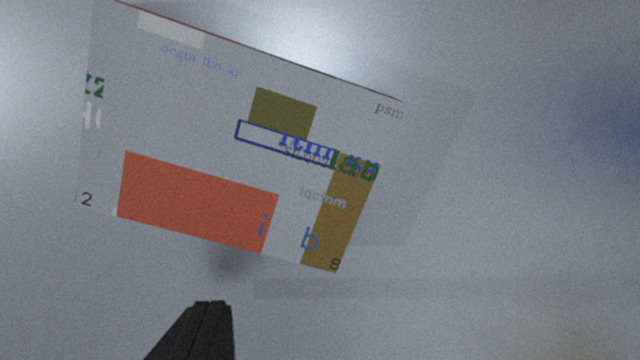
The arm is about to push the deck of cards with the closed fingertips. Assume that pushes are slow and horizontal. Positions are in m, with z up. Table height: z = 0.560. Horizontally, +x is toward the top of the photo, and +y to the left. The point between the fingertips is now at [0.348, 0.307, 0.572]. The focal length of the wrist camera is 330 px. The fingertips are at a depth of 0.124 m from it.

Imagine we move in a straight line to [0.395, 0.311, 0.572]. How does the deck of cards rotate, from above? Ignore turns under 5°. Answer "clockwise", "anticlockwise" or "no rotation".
clockwise
